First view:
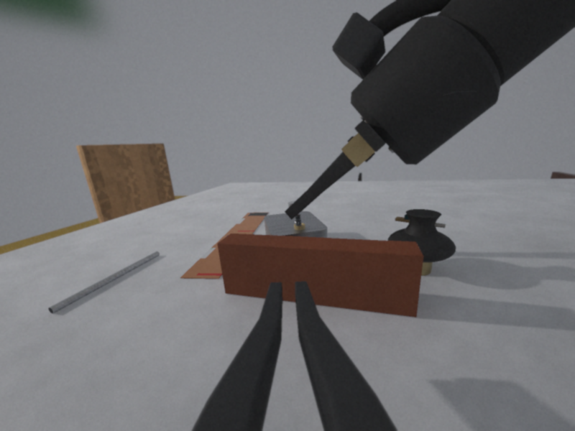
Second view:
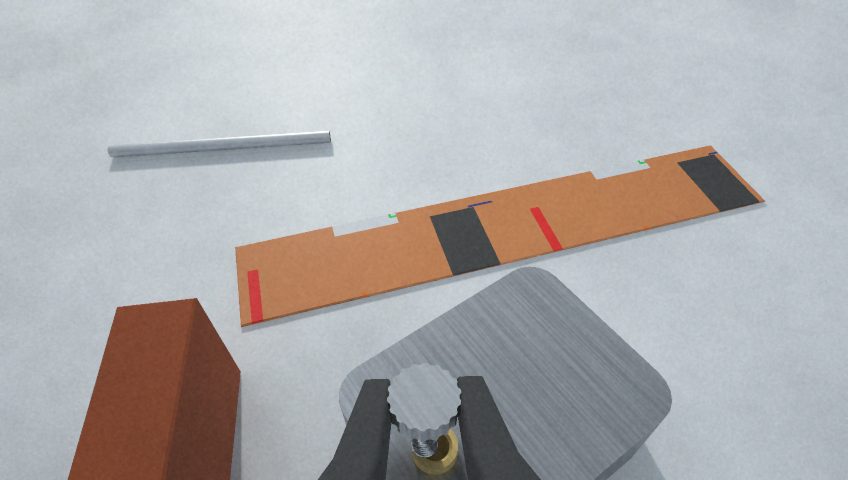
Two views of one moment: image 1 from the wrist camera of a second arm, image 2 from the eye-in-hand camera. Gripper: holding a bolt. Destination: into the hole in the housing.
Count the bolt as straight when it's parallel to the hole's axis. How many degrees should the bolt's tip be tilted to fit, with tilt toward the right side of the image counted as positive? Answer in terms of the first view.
-4°
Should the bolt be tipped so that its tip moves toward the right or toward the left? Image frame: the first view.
Its tip should move toward the left.
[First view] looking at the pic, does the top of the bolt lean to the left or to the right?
left
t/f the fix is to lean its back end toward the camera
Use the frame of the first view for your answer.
true
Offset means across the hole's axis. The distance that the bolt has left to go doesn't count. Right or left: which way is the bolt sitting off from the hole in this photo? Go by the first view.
left
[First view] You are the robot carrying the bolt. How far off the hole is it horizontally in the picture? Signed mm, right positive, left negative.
-0.8 mm
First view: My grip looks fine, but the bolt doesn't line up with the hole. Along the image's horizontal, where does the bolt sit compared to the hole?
To the left of it.
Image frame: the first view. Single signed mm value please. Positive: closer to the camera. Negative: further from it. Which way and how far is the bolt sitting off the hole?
2.2
